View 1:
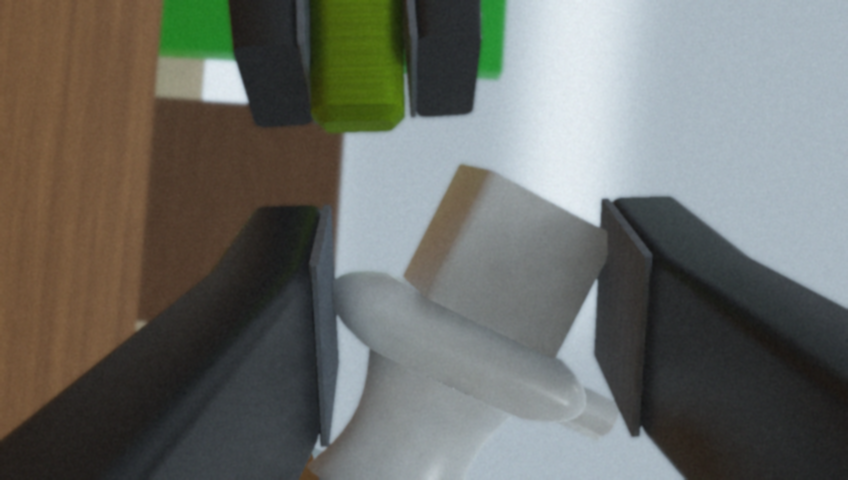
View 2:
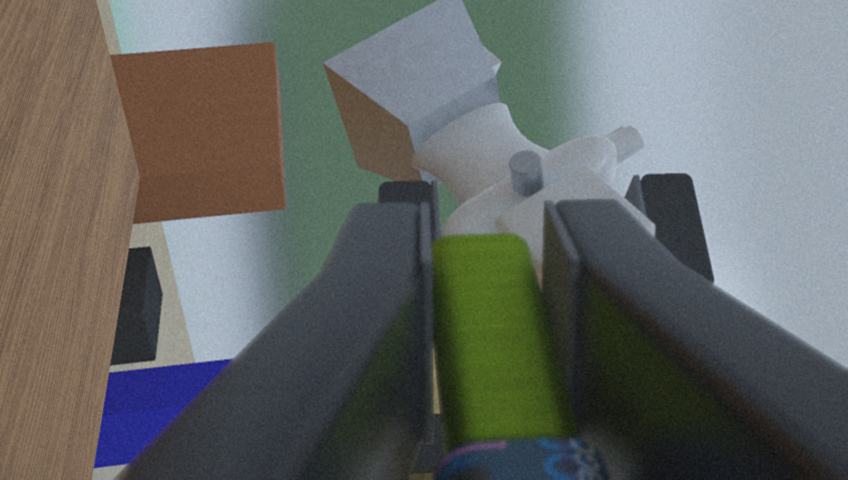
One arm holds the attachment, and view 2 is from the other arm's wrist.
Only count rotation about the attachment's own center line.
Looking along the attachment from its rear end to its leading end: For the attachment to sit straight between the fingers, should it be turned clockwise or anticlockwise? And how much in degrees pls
anticlockwise, 12°

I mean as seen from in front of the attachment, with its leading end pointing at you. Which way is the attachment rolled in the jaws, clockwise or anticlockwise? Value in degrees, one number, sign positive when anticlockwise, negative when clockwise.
+12

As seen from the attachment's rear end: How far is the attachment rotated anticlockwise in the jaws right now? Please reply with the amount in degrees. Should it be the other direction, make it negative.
-12
